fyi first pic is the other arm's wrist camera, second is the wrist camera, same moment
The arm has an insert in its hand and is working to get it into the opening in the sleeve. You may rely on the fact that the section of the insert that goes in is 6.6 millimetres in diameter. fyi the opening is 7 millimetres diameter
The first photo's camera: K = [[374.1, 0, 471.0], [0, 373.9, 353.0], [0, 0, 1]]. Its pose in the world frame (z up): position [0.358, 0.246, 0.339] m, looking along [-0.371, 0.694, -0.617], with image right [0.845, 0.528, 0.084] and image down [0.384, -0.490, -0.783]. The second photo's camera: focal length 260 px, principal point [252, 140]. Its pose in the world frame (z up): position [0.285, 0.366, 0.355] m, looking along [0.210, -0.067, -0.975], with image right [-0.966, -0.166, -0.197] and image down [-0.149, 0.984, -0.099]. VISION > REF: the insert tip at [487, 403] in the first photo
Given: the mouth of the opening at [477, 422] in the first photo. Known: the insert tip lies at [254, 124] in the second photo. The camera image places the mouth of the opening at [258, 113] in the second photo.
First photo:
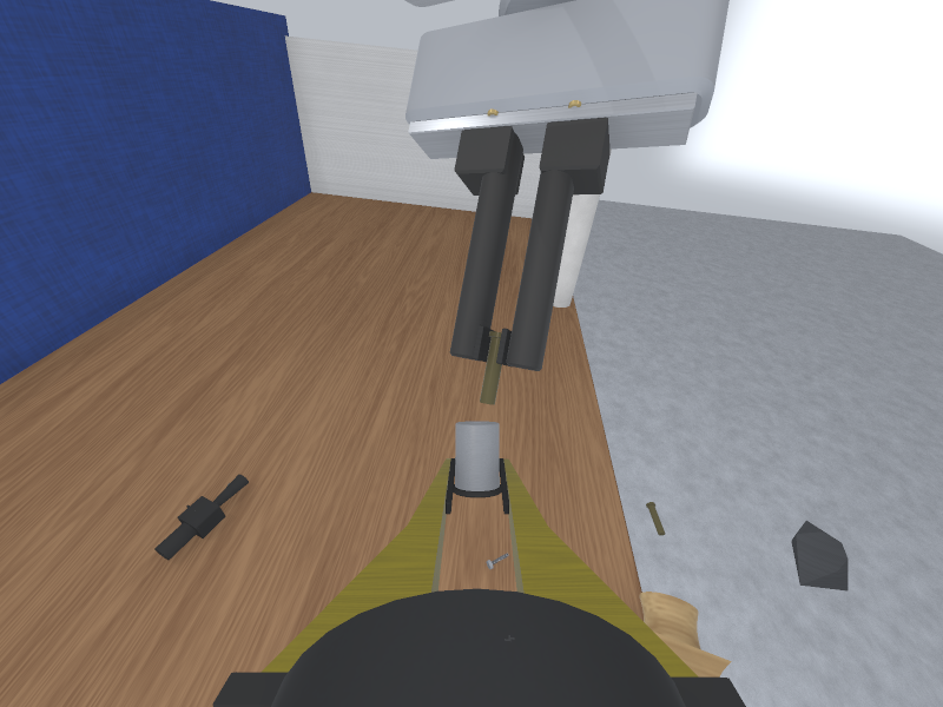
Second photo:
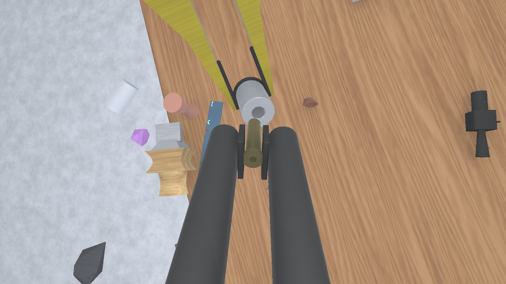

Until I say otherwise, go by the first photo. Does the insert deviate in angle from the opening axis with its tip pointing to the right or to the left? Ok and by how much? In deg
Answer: Left, 11°
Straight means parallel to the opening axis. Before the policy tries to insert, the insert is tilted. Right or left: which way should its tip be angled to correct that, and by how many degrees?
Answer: Right, 11 degrees
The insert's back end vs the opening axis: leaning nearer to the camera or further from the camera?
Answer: Nearer
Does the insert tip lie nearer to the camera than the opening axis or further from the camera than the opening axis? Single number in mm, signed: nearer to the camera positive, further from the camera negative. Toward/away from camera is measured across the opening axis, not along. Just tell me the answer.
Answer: 0
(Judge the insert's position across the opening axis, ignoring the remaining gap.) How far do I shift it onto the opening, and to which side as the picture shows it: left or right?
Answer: 4 mm to the left
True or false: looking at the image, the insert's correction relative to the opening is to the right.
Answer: False
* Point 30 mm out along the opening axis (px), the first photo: [477, 351]
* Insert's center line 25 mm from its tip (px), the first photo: [497, 344]
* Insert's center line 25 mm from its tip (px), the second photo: [253, 152]
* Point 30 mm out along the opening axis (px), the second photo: [271, 144]
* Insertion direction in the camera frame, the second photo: [-0.17, -0.54, 0.82]
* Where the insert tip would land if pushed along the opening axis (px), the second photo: [251, 116]
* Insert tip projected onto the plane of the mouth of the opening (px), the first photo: [487, 422]
